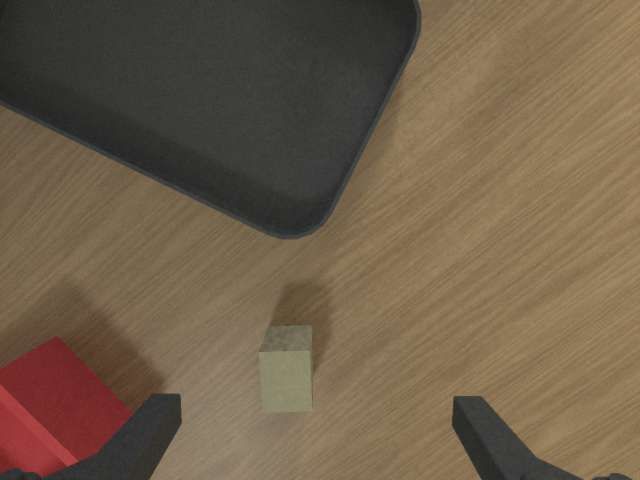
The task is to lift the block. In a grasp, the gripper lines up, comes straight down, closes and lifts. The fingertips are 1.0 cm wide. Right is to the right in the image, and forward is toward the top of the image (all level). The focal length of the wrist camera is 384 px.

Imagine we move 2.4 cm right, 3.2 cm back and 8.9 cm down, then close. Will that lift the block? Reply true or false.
false

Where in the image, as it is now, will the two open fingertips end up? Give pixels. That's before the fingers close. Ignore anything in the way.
[290, 366] and [436, 367]

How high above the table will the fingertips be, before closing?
1.7 cm
